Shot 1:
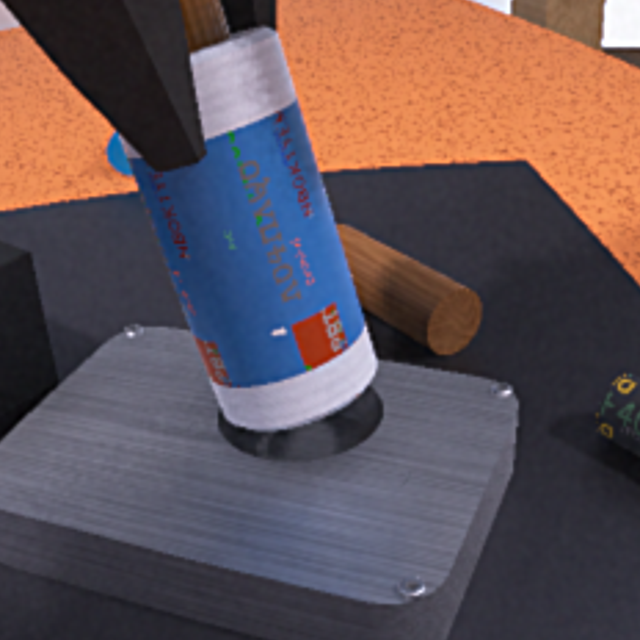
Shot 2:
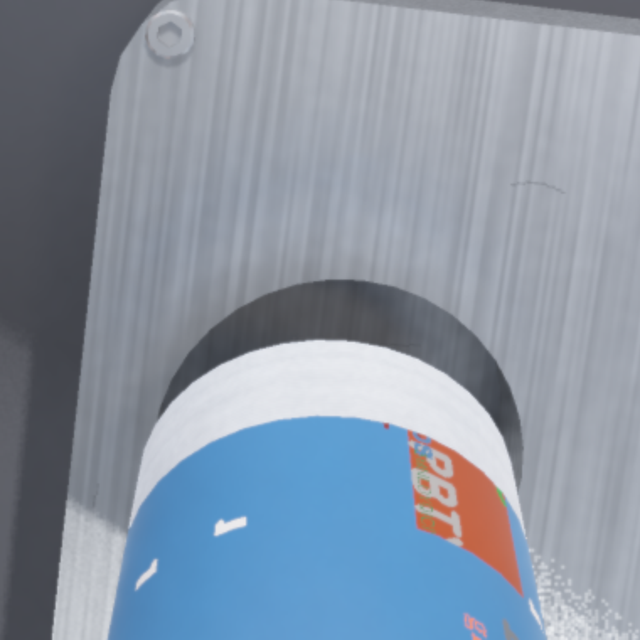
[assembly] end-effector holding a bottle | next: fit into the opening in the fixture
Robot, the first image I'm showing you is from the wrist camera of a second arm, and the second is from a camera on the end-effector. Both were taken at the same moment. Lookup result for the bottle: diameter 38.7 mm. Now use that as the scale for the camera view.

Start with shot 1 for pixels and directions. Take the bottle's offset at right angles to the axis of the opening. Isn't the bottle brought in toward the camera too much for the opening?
No
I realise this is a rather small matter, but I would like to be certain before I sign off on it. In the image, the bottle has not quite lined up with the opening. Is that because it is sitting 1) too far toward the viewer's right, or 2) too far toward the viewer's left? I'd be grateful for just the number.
1
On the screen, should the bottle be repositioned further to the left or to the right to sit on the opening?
It should be repositioned further to the left.
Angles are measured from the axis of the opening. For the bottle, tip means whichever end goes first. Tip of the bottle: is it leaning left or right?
Right.
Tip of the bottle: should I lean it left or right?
Left.
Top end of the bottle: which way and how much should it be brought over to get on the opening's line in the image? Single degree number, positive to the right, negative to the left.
14°
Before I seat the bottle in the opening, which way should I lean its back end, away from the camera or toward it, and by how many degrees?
Toward the camera, by 7 degrees.
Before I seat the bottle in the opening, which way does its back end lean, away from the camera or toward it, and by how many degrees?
Away from the camera, by 7 degrees.
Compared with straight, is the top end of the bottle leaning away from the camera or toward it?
Away
